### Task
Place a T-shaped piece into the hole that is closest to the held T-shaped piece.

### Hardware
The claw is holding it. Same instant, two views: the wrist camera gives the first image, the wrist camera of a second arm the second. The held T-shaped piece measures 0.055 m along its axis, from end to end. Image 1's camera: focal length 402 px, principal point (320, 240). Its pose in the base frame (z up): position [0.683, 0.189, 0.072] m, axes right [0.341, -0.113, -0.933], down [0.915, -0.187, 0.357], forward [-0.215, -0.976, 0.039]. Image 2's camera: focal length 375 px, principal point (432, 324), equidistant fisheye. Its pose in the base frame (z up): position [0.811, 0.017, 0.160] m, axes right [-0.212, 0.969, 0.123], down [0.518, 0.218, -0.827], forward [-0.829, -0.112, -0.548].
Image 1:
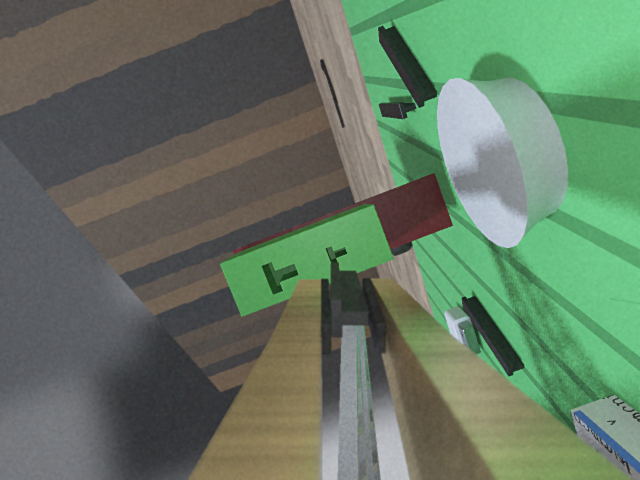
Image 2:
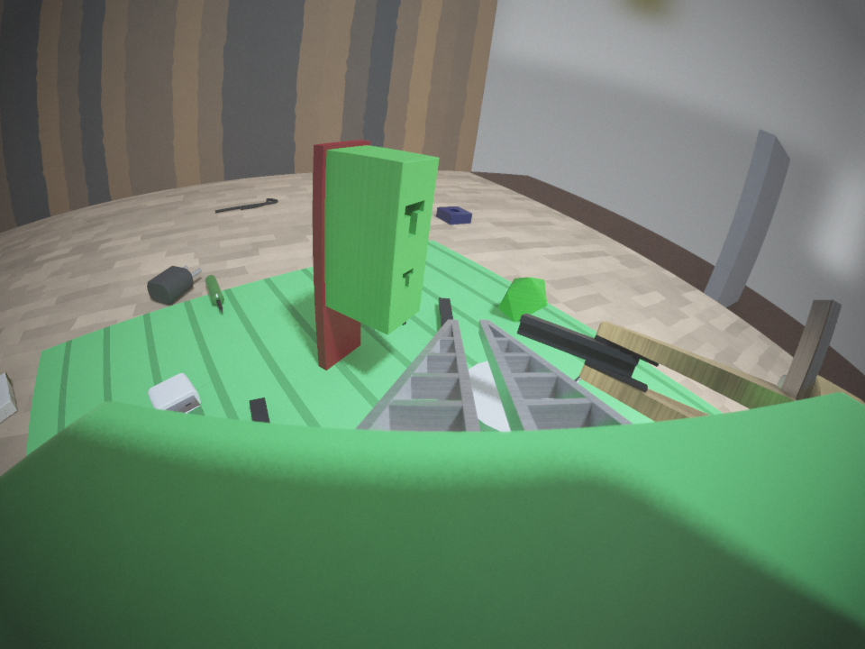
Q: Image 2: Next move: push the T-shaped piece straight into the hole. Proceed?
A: No. Roll the T-shaped piece 20 degrees counterclockwise, as seen from its rear end. Then push it straight in.
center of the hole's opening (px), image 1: (337, 253)
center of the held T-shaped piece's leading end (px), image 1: (343, 274)
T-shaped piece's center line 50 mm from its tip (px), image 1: (348, 312)
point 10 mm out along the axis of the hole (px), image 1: (338, 256)
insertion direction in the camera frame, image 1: [0.00, -0.10, 1.00]
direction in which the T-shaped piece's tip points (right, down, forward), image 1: [0.03, -0.11, 0.99]
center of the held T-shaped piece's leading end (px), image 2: (520, 323)
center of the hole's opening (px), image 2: (407, 279)
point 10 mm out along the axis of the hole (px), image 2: (424, 286)
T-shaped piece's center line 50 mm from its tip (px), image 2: (624, 362)
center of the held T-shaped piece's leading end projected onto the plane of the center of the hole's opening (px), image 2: (407, 279)
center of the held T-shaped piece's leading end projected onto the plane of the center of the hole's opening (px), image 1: (337, 253)
